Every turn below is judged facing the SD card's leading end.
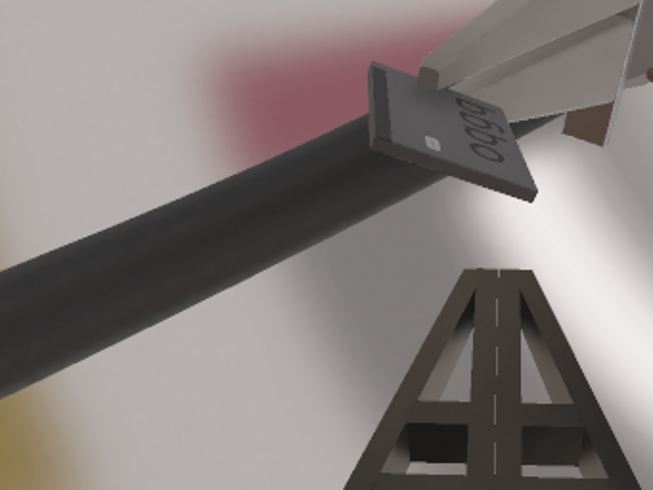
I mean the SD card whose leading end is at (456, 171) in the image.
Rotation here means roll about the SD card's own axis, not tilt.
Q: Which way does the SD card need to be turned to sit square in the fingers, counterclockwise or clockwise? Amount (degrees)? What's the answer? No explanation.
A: counterclockwise, 14°
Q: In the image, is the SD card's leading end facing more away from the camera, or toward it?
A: toward
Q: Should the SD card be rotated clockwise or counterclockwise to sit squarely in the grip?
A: counterclockwise
